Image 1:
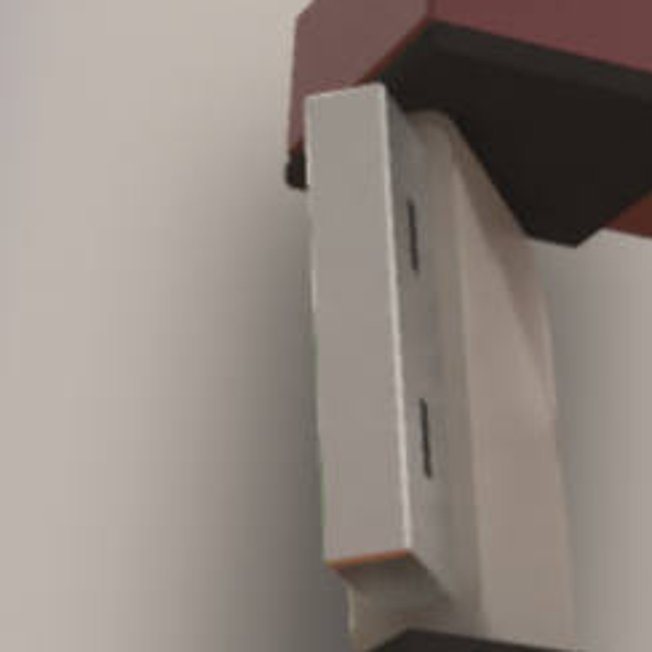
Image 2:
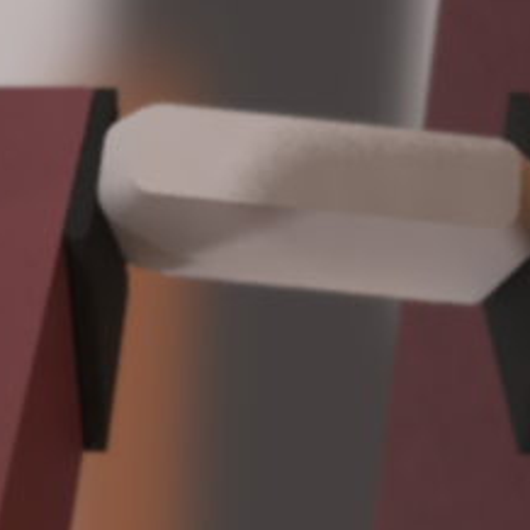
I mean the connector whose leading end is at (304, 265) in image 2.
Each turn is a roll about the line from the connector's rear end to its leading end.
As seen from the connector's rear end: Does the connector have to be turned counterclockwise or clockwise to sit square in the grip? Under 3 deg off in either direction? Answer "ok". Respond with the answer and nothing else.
Counterclockwise
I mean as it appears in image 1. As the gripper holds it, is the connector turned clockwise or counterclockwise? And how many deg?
6 deg counterclockwise
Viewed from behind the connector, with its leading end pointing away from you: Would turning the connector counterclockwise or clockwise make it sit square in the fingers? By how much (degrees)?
6 deg counterclockwise
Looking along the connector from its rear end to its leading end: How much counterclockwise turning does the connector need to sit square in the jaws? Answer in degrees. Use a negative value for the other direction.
6
